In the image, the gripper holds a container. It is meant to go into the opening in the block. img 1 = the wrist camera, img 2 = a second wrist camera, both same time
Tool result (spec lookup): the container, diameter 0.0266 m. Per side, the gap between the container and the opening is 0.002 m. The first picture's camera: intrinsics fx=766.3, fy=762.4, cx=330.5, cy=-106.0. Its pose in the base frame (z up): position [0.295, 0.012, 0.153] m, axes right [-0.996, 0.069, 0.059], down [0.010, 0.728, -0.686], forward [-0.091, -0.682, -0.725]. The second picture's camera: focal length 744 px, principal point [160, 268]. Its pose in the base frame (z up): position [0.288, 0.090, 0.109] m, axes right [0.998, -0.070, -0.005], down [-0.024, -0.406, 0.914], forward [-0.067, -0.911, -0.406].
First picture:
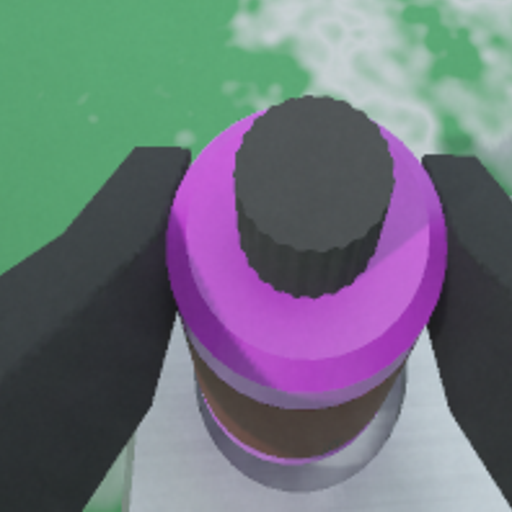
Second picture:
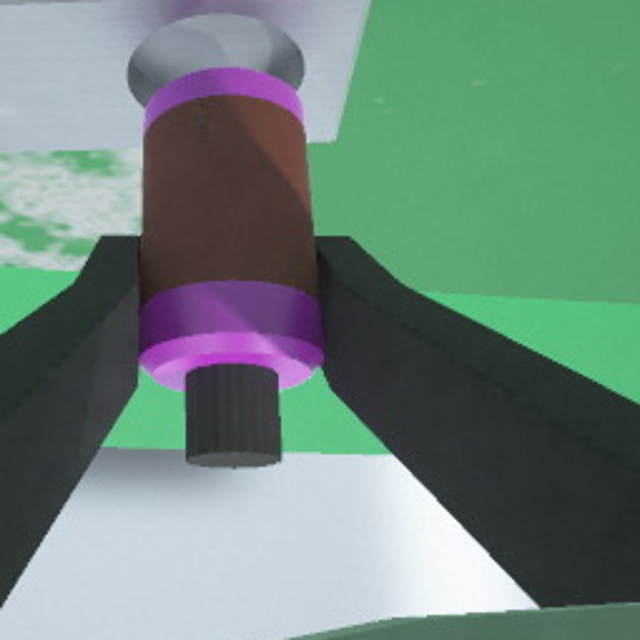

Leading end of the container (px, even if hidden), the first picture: [295, 347]
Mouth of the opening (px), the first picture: [301, 358]
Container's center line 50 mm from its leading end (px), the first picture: [310, 206]
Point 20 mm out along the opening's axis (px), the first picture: [306, 320]
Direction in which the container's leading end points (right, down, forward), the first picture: [-0.06, 0.69, 0.73]
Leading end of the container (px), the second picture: [222, 109]
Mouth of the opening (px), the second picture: [215, 77]
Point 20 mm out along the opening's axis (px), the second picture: [218, 177]
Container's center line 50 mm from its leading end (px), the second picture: [232, 401]
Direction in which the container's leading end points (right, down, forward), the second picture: [0.01, -0.91, 0.41]
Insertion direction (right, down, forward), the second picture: [0.01, -0.91, 0.41]
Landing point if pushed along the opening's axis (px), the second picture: [221, 77]
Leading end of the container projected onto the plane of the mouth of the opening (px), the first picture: [294, 359]
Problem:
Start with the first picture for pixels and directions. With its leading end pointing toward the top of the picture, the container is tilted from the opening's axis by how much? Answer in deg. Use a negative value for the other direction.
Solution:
0
